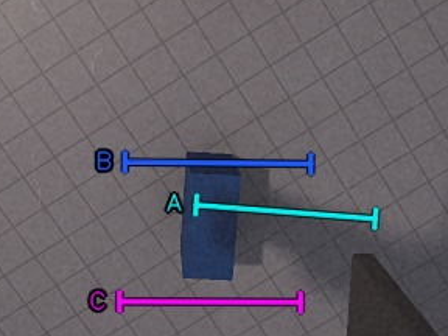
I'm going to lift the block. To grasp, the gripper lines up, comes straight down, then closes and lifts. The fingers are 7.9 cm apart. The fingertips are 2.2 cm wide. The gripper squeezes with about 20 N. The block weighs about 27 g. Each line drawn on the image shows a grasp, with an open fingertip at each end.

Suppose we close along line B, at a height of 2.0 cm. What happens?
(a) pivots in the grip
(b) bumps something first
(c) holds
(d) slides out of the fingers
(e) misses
c
